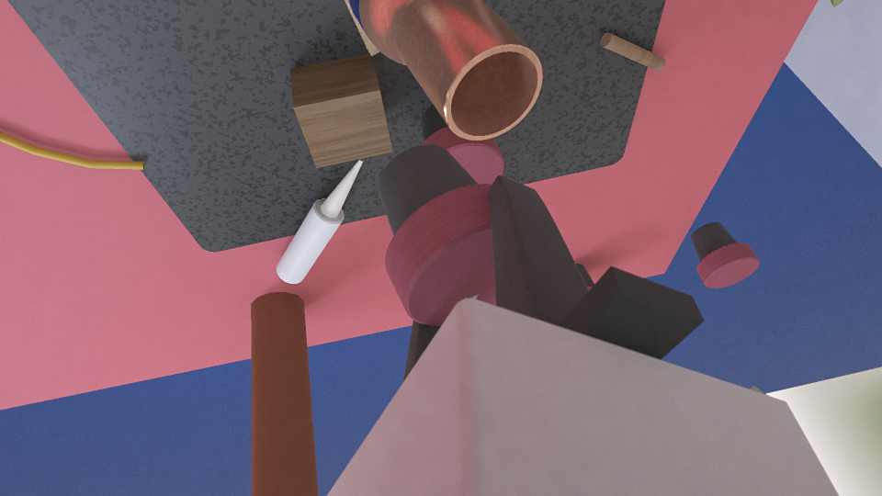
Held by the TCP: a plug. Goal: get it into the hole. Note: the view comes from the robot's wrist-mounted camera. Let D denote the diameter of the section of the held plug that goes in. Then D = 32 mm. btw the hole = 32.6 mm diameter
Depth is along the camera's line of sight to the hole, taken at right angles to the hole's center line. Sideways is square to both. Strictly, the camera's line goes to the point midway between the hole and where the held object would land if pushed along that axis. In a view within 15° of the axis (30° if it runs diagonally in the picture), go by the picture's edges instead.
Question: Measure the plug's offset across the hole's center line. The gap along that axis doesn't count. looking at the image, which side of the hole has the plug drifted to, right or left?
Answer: left
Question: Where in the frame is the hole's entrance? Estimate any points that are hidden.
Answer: [495, 96]
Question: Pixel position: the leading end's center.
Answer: [416, 177]
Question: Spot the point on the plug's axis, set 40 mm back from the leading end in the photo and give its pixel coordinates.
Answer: [470, 267]
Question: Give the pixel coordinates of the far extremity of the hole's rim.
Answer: [510, 125]
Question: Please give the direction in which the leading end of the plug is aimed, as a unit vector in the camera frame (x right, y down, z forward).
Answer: [-0.42, -0.72, 0.56]
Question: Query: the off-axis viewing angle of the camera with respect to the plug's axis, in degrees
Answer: 48°
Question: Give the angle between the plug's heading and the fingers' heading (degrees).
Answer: 27°
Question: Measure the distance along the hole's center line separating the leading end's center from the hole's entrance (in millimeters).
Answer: 12.3 mm
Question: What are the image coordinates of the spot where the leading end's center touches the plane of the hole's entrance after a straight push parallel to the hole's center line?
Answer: [403, 154]
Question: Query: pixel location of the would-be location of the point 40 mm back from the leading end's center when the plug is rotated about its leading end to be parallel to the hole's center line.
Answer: [468, 267]
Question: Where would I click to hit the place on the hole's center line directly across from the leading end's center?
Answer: [512, 117]
